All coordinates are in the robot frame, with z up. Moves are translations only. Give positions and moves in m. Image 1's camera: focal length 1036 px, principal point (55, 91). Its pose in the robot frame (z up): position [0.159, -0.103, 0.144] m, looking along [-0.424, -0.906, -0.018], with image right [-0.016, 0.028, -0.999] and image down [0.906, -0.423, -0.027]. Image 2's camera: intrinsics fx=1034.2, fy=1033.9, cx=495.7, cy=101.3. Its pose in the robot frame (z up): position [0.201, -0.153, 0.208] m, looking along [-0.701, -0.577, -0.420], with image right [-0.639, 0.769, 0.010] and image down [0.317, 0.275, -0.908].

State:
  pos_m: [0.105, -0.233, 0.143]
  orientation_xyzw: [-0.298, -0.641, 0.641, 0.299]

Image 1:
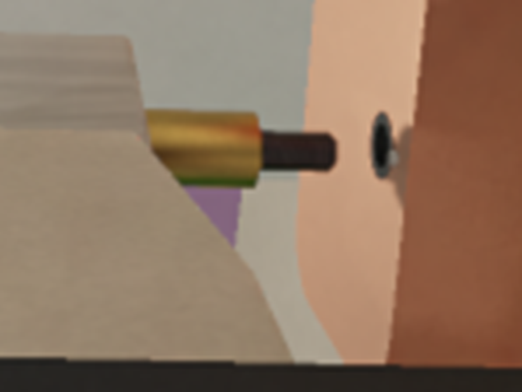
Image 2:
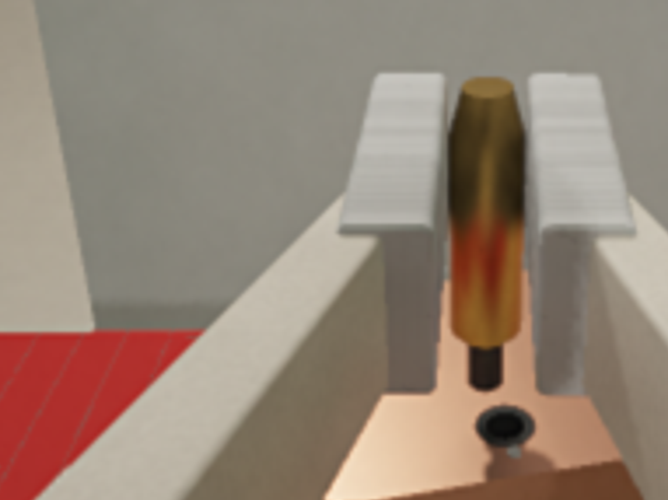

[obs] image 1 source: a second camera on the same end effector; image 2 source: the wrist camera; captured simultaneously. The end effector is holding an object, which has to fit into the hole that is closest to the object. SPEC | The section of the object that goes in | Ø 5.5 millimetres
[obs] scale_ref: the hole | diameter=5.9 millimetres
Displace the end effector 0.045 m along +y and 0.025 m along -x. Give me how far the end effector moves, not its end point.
[-0.025, 0.045, 0.000]

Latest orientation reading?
[-0.298, -0.641, 0.641, 0.299]

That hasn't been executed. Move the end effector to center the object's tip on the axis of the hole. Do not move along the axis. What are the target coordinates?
[0.106, -0.228, 0.143]
